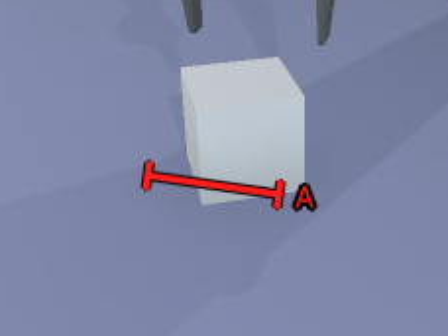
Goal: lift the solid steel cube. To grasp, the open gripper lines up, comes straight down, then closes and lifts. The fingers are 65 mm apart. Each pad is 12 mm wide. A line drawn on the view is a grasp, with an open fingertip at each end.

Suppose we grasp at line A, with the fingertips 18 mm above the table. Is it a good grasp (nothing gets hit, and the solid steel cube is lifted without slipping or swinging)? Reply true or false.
false
